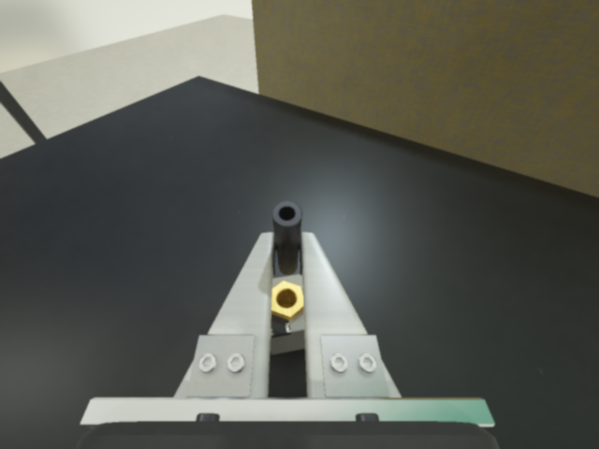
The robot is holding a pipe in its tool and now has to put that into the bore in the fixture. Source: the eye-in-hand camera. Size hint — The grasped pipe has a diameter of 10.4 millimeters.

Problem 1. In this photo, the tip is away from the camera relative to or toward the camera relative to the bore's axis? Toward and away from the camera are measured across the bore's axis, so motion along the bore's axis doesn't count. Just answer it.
away
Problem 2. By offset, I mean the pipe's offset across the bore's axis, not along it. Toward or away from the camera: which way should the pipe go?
Toward the camera
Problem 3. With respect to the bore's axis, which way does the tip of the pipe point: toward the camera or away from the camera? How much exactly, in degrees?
13.6° away
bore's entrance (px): (286, 298)
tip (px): (288, 266)
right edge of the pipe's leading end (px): (297, 266)
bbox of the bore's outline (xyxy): [276, 288, 296, 307]
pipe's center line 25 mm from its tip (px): (287, 248)
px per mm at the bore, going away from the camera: 1.5
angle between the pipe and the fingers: 74.3°
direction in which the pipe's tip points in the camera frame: [0.01, 0.43, 0.90]
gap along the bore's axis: 2.81 cm
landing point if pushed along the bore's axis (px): (287, 289)
